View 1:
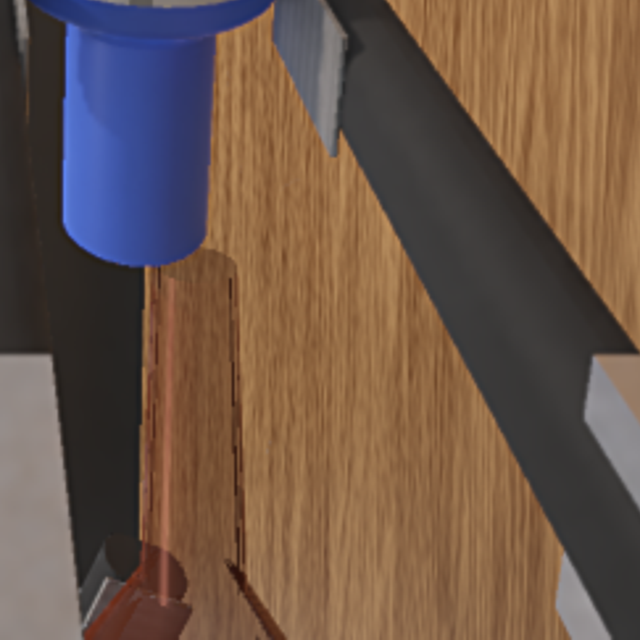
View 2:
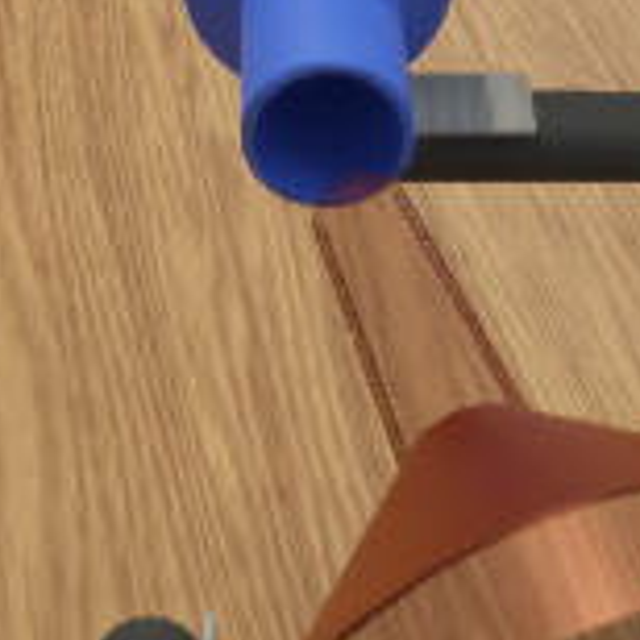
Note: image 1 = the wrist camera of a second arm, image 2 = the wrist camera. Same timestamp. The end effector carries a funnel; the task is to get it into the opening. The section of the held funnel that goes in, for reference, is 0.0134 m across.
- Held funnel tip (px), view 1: (194, 263)
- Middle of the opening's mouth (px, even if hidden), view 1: (134, 222)
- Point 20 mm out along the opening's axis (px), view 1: (129, 355)
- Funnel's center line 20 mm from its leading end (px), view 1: (194, 419)
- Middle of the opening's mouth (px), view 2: (327, 138)
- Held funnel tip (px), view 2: (360, 214)
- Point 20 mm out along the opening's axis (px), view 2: (334, 248)
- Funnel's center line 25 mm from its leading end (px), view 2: (426, 356)
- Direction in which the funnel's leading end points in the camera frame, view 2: [-0.23, -0.55, 0.80]
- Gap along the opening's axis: 3.7 mm
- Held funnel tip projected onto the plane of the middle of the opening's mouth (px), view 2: (359, 195)
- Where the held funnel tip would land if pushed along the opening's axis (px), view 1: (195, 238)
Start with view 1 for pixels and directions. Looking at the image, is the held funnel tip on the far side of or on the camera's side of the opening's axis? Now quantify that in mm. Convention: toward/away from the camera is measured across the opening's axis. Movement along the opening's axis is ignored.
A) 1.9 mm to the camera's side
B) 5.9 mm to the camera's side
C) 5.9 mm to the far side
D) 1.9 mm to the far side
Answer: A
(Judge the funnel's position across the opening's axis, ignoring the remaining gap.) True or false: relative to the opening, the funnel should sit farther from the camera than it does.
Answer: True
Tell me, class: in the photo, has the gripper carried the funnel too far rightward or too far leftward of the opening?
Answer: It has carried it too far rightward.
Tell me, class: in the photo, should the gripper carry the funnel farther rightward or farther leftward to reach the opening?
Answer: It should carry it farther leftward.
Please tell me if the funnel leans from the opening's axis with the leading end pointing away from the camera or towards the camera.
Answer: Away
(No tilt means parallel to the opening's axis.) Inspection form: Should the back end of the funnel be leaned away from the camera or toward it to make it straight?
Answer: The back end should be leaned 11.8° away from the camera.
